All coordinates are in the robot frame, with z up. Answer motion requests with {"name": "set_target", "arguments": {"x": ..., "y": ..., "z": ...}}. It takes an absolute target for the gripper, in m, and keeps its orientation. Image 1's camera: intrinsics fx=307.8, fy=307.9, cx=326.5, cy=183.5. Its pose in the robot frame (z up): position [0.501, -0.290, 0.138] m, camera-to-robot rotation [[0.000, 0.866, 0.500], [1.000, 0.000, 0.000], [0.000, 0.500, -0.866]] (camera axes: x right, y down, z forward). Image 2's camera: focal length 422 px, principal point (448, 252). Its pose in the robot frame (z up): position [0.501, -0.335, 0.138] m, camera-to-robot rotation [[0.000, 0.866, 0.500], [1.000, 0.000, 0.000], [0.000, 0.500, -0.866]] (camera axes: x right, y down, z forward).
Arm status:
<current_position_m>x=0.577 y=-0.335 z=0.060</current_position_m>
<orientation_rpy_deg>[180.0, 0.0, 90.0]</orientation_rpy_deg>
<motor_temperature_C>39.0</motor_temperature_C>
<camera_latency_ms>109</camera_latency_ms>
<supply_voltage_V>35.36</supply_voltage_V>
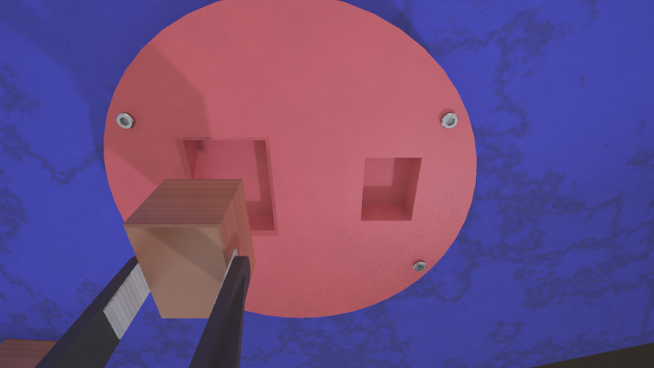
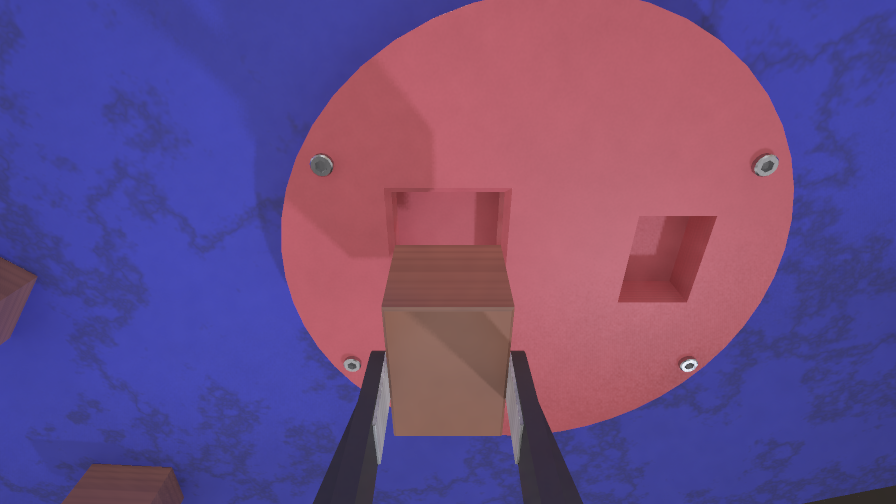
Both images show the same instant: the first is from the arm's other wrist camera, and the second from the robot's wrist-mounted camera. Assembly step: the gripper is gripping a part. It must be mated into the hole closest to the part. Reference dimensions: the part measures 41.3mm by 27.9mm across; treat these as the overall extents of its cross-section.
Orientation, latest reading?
[180.0, 0.0, 90.0]

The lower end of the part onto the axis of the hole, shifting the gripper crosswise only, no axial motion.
{"name": "set_target", "arguments": {"x": 0.577, "y": -0.335, "z": 0.060}}

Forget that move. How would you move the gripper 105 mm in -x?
{"name": "set_target", "arguments": {"x": 0.472, "y": -0.335, "z": 0.060}}
